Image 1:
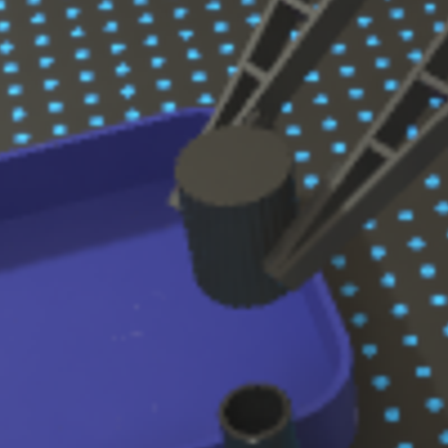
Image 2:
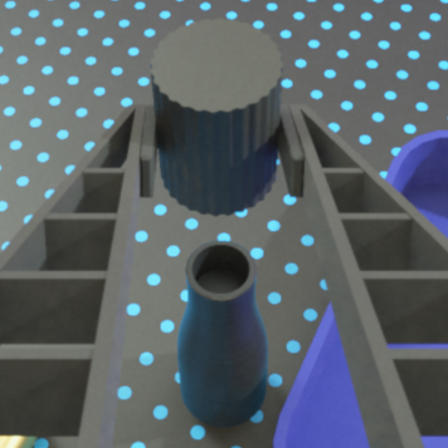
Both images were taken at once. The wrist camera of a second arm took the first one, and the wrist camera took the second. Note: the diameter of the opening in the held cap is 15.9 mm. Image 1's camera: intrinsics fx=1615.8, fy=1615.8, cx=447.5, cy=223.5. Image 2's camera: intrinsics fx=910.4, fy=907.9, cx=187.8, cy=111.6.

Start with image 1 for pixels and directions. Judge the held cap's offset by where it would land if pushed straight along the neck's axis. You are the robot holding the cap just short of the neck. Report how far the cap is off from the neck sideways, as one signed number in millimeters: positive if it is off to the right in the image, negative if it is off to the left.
+3.5 mm
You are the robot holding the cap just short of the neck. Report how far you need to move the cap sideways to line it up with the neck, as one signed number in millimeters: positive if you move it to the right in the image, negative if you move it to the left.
-3.5 mm
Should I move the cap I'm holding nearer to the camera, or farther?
I should move it nearer.
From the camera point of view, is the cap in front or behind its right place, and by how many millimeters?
Behind, 2.4 mm
